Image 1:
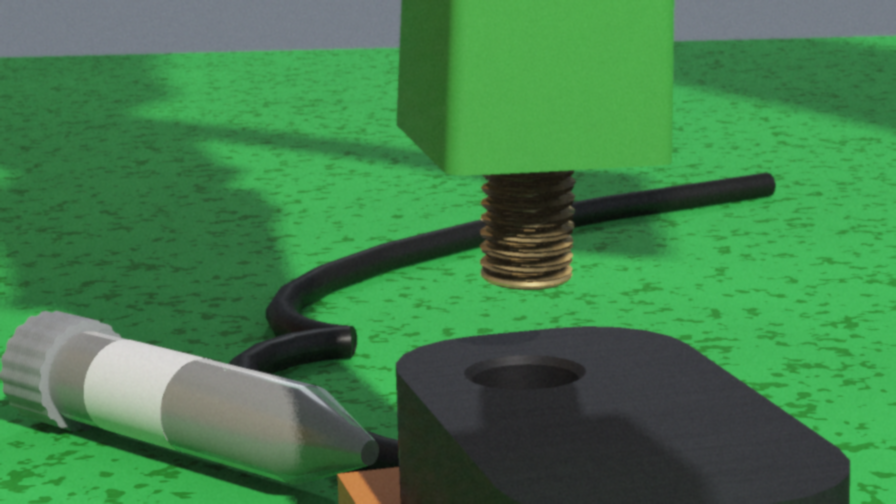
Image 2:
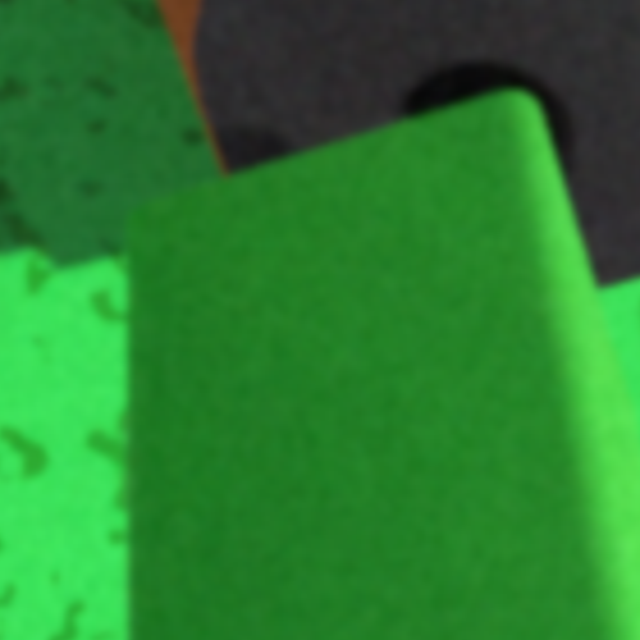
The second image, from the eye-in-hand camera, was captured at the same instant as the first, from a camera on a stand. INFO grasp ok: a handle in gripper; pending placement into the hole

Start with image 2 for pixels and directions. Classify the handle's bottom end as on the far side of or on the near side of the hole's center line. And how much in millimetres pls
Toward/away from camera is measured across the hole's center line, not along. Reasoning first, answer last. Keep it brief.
Image 2: tip at [373, 210], hole at [476, 147]
Image 1: tip at [525, 276], hole at [524, 372]
Let g be the gap along the axis, d the offset away from image 2's camera, and s the offset to the right in image 2
s ≈ -6.4 mm
In image 2 it looks 3.6 mm out along the axis: 0.47 g + 0.88 d + 0.03 s = 3.6
In image 1 it looks 10.0 mm out along the axis: 0.96 g - 0.28 s = 10.0
Solving: g = 8.6 mm, d = -0.3 mm
Answer: 0.3 mm to the near side

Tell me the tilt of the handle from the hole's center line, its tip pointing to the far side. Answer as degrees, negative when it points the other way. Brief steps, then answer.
If it were straight, the handle would be seen about 29° from end-on
It's seen about 27° from end-on
Its tail end leans 29 - 27 = 2° to the near side, so its tip points to the far side
Answer: +2

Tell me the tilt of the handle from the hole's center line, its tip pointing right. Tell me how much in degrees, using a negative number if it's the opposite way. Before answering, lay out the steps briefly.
Tip at [373, 210]
30 mm back along its center line: [403, 478]
If it were straight, that would be at [363, 504]
The difference has a component of 40.9 px right
At about 19.87 px/mm, that's 40.9 / 19.87 = 2.1 mm
Its tail end leans asin(2.1 / 30) = 4° that way, so its tip points left
Answer: -4
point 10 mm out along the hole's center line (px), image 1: [522, 277]
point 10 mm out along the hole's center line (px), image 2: [479, 225]
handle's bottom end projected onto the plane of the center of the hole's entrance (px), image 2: [376, 144]
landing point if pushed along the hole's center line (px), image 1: [527, 355]
